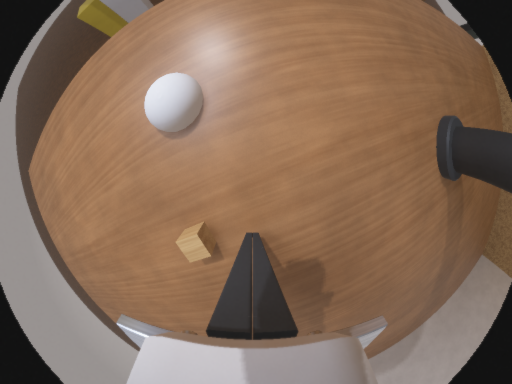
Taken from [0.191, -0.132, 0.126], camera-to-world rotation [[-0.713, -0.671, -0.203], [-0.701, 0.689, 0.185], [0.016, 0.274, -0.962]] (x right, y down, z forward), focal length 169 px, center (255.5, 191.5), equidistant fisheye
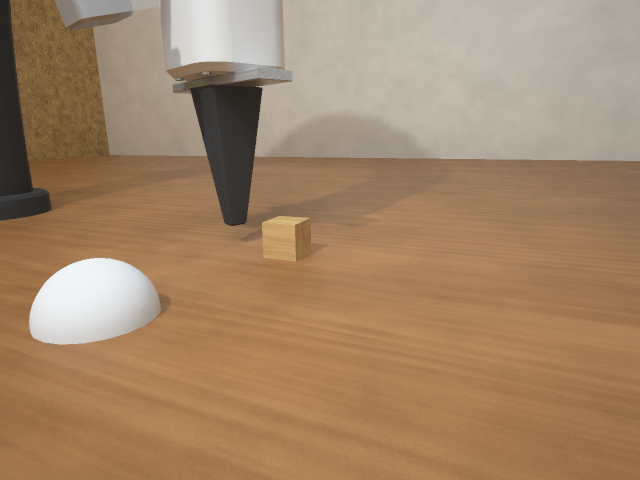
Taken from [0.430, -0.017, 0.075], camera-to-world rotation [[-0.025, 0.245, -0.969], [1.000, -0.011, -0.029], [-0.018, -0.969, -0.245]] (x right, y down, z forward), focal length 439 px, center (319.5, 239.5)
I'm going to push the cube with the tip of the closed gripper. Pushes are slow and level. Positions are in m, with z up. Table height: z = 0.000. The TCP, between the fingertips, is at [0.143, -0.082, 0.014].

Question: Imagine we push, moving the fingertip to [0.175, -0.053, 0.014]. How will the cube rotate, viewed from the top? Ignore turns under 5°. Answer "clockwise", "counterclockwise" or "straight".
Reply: counterclockwise
